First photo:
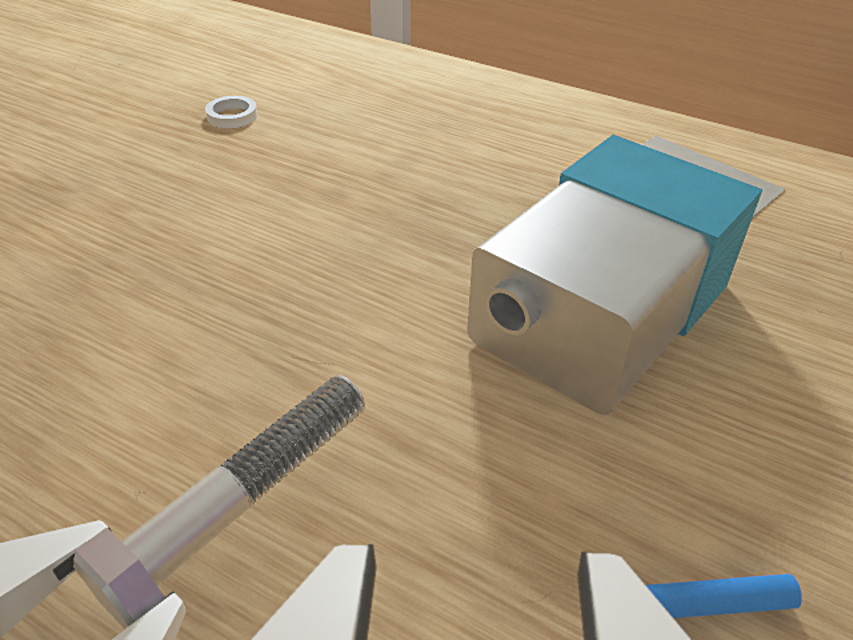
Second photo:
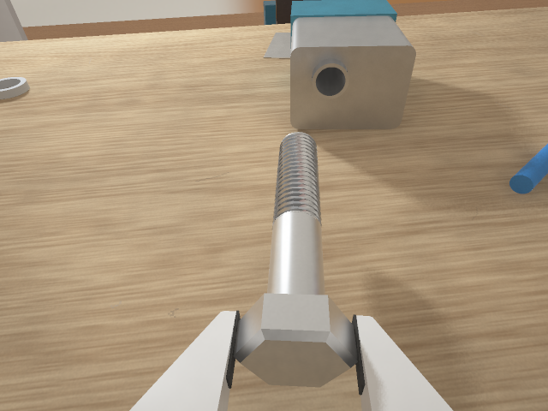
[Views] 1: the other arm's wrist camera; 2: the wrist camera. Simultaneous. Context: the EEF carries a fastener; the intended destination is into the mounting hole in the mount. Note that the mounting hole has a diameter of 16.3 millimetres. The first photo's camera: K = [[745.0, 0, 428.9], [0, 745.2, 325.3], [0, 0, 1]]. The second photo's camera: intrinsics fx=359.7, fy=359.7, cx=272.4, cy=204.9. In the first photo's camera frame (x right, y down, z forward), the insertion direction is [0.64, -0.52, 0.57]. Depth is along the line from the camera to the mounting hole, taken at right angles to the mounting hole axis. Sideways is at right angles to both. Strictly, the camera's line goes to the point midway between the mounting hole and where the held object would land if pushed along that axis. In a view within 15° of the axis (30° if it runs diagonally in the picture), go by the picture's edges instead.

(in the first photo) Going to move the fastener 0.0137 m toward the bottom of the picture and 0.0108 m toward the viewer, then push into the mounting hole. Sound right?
Yes. It's already straight, so go ahead.
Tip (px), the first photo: (349, 393)
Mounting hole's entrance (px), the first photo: (506, 311)
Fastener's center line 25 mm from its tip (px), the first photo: (293, 438)
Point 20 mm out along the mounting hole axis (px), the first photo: (474, 340)
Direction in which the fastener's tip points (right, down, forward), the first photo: [0.64, -0.52, 0.57]
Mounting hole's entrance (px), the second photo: (330, 81)
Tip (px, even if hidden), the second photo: (298, 147)
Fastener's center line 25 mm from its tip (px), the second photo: (297, 183)
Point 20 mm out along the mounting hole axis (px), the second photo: (332, 97)
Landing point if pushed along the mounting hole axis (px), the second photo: (299, 85)
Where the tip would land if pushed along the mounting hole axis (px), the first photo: (469, 295)

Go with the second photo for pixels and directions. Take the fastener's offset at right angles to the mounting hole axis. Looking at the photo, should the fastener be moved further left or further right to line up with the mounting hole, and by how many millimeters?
Further right, 17.5 mm

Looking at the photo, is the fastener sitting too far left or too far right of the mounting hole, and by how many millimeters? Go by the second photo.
Too far left, 17.5 mm
